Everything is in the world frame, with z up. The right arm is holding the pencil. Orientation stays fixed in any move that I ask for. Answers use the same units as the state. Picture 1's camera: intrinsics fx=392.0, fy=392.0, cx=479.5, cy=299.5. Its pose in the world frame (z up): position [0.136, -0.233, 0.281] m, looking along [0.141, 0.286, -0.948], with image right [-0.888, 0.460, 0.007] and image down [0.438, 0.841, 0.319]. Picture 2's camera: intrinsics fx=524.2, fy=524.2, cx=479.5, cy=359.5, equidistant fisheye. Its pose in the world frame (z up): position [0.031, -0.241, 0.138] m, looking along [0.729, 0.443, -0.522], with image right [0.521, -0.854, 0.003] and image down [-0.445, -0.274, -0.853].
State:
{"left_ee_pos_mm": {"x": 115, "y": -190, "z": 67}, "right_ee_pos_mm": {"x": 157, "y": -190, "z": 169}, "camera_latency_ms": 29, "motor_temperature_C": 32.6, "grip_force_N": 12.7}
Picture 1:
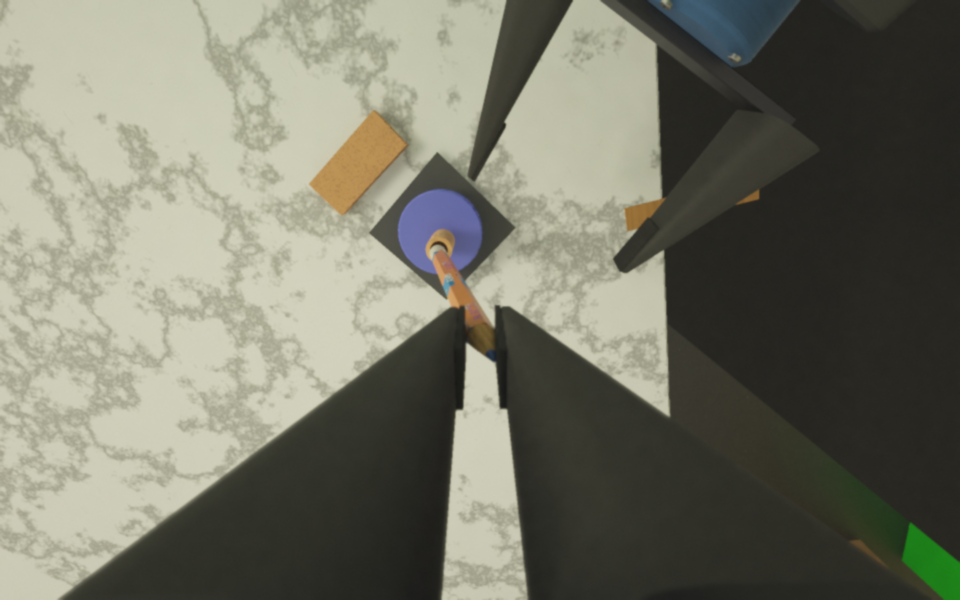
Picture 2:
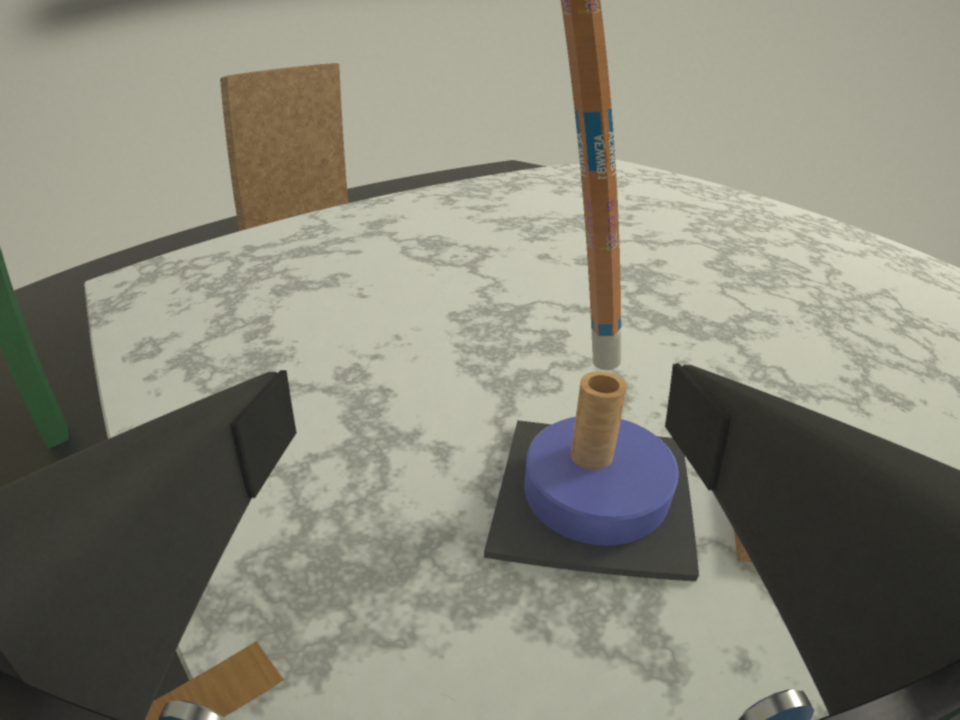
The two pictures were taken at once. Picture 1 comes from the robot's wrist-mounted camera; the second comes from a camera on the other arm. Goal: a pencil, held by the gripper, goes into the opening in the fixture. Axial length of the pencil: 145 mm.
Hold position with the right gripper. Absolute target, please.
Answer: {"x": 157, "y": -190, "z": 169}
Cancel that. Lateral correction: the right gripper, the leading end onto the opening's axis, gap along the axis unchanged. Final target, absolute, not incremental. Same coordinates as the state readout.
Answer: {"x": 157, "y": -190, "z": 169}
